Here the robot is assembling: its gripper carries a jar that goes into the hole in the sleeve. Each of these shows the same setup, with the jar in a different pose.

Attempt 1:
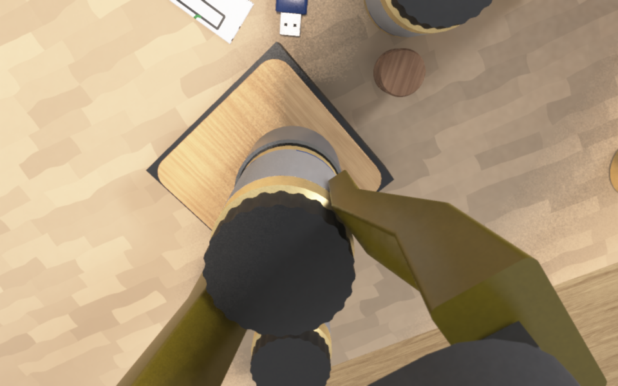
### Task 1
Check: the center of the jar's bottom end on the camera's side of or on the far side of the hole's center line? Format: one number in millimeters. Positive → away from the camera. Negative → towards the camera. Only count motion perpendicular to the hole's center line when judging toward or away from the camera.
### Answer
0.0
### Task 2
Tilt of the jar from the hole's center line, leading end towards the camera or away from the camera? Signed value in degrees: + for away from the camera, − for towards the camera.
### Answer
0
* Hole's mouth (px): [290, 194]
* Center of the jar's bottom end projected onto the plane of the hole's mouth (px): [290, 194]

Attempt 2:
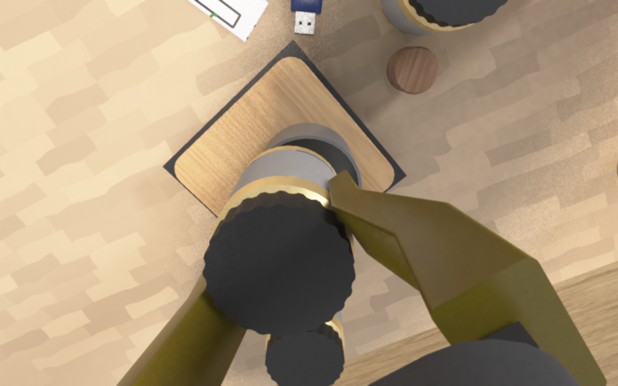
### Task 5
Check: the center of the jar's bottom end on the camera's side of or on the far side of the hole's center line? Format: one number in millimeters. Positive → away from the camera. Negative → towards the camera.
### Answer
1.7
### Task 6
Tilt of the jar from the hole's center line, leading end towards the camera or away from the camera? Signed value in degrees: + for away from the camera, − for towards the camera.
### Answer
0
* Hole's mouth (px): [307, 189]
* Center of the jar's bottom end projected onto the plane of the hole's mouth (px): [290, 191]
